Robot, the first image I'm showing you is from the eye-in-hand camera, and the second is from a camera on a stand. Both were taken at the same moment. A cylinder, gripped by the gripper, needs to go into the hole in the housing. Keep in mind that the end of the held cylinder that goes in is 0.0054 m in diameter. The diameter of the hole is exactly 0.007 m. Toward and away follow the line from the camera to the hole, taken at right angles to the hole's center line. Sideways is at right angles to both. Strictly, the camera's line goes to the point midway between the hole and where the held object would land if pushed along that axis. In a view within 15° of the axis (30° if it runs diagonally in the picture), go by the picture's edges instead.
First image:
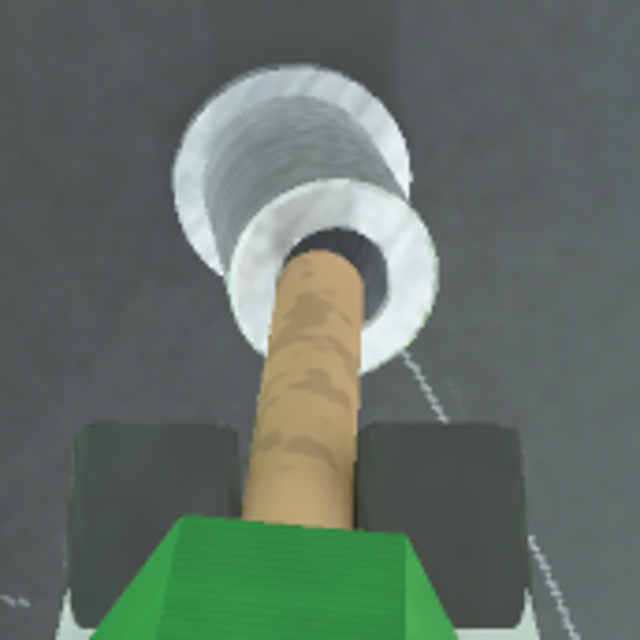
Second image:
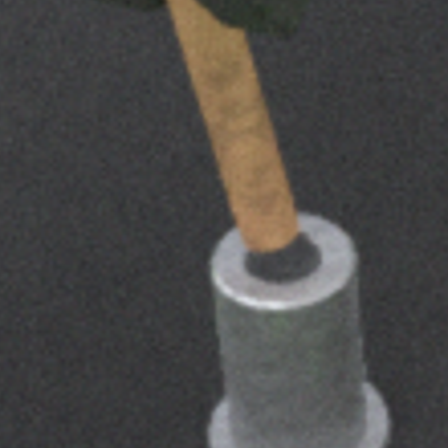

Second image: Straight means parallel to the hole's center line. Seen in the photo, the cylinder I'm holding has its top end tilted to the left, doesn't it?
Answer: Yes
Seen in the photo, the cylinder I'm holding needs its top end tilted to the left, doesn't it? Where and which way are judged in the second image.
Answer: No
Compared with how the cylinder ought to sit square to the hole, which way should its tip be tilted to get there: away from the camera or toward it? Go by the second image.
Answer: Away from the camera
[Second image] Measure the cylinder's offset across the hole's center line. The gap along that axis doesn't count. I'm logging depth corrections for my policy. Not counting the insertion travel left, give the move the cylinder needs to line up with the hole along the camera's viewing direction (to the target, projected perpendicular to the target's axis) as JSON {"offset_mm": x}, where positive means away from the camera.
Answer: {"offset_mm": -0.9}
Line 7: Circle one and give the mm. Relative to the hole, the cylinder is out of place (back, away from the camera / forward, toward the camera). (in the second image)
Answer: Back, away from the camera, 0.9 mm
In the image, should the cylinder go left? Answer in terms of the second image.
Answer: No
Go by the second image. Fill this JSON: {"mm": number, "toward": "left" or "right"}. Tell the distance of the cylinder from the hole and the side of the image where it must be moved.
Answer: {"mm": 0.9, "toward": "right"}
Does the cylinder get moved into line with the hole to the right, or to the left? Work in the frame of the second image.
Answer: right
